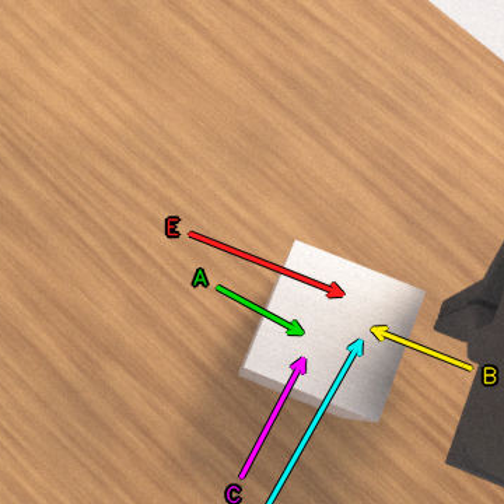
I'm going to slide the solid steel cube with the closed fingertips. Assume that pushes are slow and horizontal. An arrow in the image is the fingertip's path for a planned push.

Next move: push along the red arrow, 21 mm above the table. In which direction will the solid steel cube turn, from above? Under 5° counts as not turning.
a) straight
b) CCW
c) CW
c
